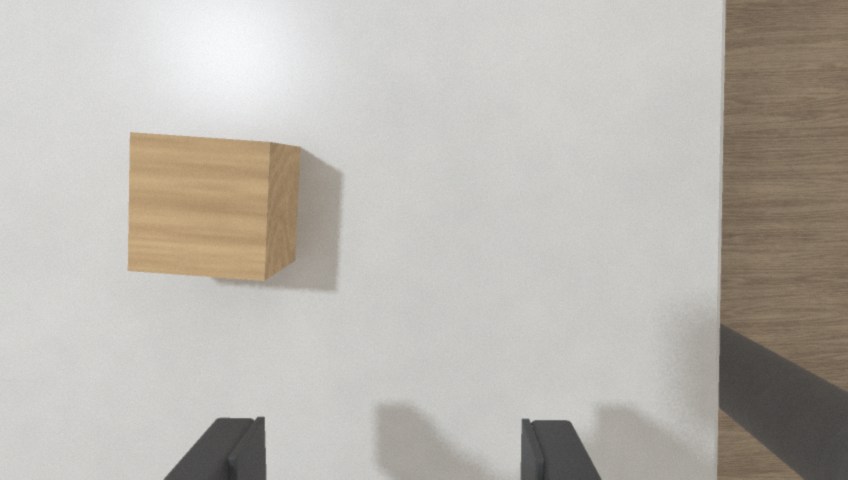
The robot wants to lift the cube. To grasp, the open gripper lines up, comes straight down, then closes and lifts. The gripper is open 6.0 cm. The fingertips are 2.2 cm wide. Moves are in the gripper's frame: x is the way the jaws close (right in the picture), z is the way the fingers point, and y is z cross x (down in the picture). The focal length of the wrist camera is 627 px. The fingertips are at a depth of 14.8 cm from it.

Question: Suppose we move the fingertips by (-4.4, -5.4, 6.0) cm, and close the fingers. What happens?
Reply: A finger hits the cube on the way in.

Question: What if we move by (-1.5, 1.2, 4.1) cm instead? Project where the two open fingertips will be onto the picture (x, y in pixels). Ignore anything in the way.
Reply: (253, 435) and (450, 437)

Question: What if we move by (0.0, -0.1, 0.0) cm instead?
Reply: (266, 458) and (520, 460)

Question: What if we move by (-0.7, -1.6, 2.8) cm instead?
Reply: (267, 361) and (483, 362)

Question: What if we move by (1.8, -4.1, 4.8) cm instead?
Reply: (363, 260) and (560, 260)

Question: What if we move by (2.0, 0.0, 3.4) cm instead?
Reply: (365, 408) and (573, 409)
